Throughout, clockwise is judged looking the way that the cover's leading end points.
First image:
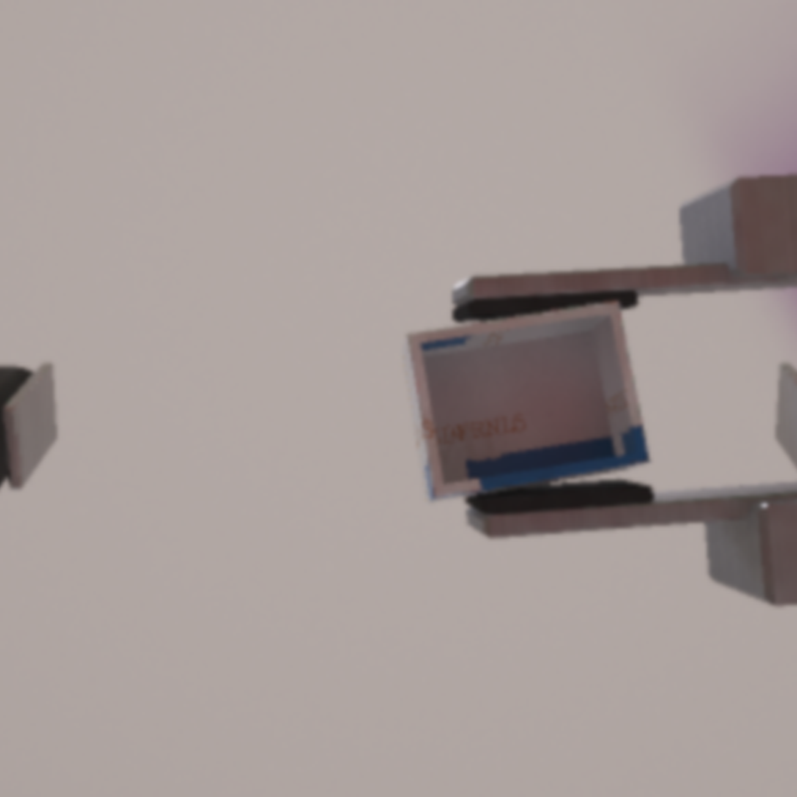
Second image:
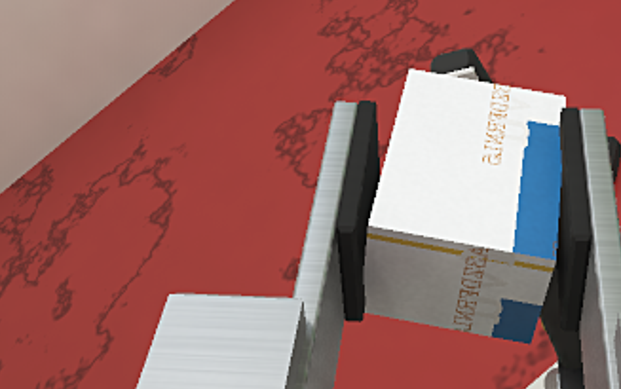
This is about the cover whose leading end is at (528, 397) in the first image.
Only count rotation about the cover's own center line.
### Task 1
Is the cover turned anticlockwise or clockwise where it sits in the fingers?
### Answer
Clockwise

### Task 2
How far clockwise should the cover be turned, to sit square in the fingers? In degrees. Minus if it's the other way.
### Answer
-5

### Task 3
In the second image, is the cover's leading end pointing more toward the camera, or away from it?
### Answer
Away
